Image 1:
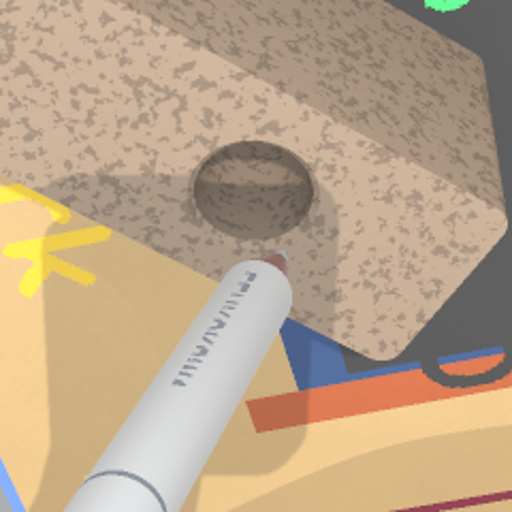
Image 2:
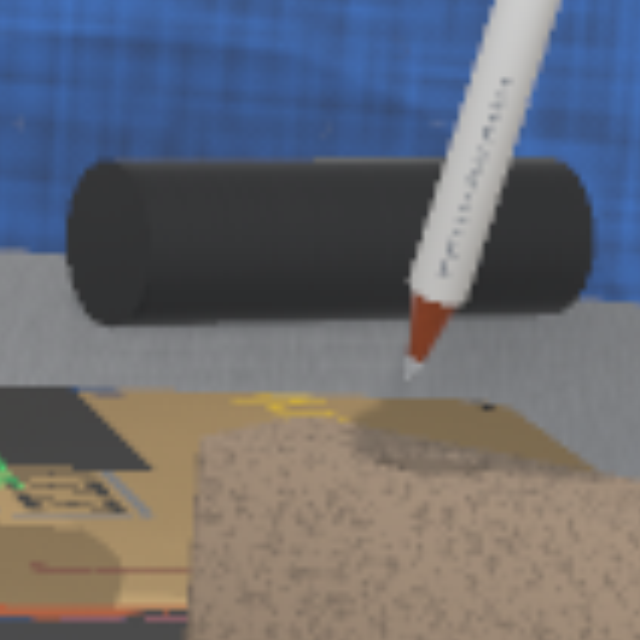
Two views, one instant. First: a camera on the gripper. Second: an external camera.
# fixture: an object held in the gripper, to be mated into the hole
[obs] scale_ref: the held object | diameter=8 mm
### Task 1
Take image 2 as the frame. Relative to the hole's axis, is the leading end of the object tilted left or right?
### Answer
left

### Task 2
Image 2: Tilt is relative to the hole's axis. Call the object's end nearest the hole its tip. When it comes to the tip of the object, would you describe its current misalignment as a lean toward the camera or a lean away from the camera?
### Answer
Away

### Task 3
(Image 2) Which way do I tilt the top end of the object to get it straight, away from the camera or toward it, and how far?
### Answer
Away from the camera, 17 degrees
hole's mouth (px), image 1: [253, 196]
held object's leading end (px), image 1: [282, 252]
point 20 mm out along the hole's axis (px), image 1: [247, 298]
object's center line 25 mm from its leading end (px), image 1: [232, 333]
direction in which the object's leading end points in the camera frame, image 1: [0.17, -0.30, 0.94]
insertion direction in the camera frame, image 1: [-0.01, -0.57, 0.82]
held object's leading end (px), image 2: [409, 379]
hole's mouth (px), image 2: [431, 462]
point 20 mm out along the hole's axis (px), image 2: [443, 315]
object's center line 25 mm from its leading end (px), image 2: [460, 216]
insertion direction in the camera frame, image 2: [-0.10, 0.97, 0.23]
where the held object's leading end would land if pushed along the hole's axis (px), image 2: [403, 459]
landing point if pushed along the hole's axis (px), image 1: [284, 198]

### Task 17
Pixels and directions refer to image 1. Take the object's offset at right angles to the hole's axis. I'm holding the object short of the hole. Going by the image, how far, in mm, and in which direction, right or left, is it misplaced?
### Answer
3.7 mm, right

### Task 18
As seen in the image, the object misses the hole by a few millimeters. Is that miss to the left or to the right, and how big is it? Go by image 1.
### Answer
To the right, 3.7 mm
